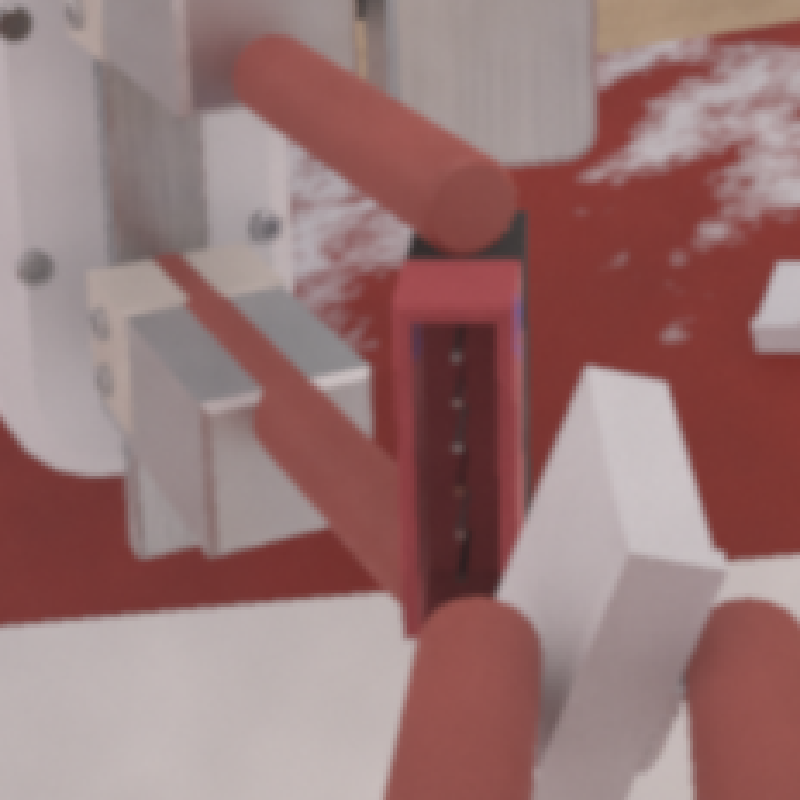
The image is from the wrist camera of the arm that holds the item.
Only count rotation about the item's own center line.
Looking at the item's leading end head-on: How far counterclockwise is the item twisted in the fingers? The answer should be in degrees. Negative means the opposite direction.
19

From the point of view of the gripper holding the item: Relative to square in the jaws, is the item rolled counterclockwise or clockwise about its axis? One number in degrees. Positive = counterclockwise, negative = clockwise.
-19

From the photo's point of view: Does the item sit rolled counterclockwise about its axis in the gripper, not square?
no
